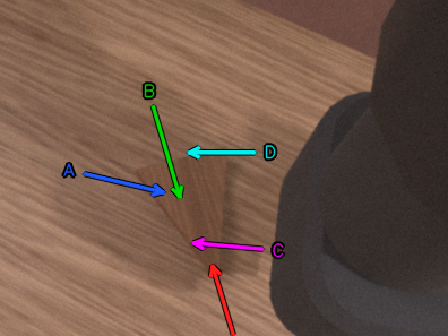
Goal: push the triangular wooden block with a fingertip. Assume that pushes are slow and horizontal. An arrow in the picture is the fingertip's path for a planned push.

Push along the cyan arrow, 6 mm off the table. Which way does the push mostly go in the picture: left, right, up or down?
left

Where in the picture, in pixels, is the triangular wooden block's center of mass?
[193, 199]

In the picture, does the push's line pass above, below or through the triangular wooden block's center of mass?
Above it

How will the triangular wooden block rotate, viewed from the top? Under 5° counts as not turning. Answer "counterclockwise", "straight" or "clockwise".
counterclockwise
